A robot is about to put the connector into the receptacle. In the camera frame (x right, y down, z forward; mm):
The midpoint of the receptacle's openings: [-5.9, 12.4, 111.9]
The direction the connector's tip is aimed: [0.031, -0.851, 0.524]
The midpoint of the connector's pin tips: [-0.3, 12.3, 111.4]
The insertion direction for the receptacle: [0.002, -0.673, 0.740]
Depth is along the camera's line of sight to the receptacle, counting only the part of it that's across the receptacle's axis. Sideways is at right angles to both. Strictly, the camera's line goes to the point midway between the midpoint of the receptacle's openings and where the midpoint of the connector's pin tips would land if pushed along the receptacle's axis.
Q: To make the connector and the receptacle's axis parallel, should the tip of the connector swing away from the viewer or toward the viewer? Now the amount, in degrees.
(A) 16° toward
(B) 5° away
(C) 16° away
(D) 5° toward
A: C
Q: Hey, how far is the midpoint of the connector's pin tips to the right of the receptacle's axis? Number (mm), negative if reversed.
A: 5.6
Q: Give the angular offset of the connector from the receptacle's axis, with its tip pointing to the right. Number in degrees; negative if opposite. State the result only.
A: 1
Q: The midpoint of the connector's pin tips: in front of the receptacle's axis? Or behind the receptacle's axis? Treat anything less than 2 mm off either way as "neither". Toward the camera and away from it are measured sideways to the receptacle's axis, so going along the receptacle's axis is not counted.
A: neither
